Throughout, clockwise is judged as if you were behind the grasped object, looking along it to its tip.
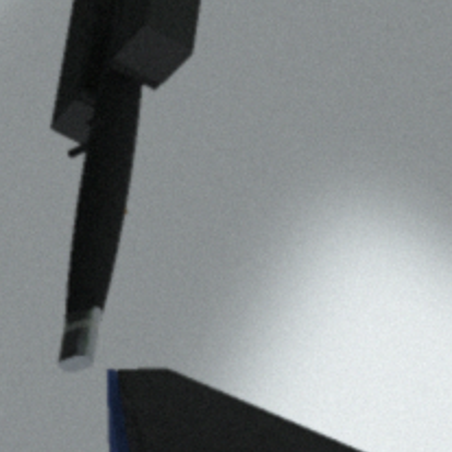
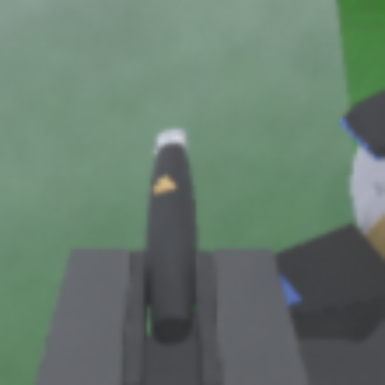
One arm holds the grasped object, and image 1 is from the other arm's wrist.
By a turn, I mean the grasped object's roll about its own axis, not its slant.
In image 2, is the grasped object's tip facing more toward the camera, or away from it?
away
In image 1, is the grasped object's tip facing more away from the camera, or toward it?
toward
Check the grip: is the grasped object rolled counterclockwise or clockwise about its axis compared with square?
counterclockwise
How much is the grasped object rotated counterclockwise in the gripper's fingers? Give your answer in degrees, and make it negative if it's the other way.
+18
